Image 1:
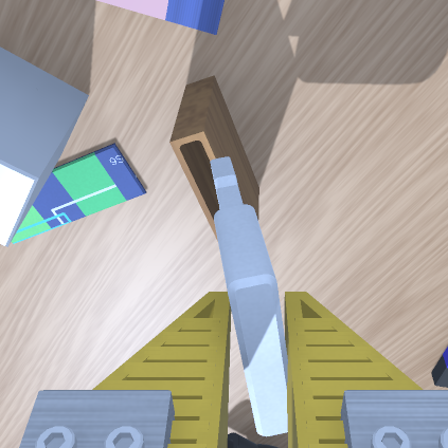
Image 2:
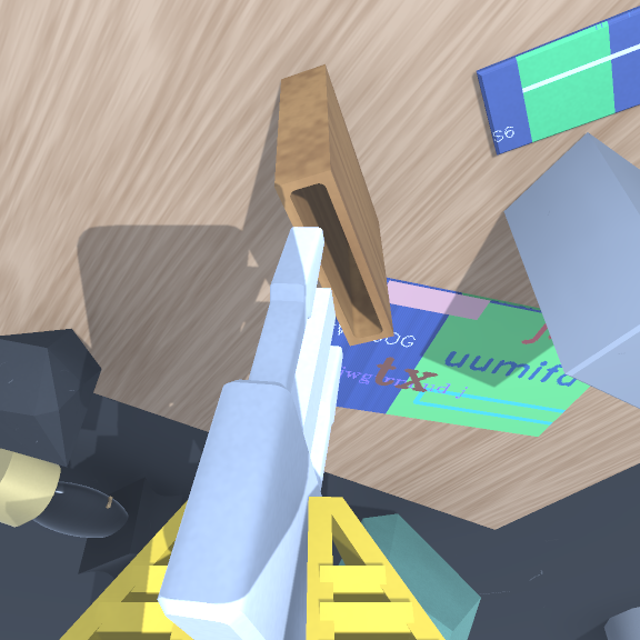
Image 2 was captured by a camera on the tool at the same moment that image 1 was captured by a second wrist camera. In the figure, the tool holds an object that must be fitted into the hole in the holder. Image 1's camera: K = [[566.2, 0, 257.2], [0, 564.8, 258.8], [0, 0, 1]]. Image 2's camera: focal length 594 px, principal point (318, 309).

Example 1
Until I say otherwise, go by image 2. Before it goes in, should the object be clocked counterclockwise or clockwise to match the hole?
counterclockwise

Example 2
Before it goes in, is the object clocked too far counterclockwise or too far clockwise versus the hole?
clockwise

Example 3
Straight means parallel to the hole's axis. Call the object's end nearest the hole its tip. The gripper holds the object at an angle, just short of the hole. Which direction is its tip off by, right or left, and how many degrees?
Right, 10 degrees

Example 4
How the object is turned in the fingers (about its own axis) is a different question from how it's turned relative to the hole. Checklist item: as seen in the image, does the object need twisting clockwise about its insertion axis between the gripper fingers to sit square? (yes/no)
Yes

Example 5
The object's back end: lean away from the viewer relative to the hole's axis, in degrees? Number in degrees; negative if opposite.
3

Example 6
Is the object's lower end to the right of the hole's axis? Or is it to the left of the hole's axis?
Left

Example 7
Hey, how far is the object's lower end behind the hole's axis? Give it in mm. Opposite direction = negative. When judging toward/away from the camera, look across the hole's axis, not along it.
0

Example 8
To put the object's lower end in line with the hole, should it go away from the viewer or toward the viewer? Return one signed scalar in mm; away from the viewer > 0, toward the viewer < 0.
0

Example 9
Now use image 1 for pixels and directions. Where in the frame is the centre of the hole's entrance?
(216, 202)

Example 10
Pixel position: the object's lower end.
(230, 215)

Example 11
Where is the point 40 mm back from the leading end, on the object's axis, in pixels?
(257, 329)

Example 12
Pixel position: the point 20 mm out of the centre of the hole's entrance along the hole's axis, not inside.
(210, 253)

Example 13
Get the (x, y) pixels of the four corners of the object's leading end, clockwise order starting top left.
(209, 159), (229, 156), (248, 264), (231, 267)

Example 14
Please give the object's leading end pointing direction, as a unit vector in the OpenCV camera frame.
[-0.16, -0.57, 0.81]

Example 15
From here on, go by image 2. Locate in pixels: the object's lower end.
(319, 300)

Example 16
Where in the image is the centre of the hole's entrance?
(341, 270)

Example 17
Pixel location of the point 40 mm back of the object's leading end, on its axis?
(263, 566)

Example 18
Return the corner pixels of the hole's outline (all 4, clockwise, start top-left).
(287, 192), (323, 181), (384, 332), (355, 339)

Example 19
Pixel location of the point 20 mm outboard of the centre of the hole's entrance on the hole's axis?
(347, 369)

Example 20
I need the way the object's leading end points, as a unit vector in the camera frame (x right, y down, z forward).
[0.16, -0.76, 0.63]

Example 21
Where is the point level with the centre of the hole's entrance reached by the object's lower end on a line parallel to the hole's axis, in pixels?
(319, 273)

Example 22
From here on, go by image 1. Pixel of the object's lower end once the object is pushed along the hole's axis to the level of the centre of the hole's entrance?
(231, 201)

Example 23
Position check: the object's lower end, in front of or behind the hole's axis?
In front
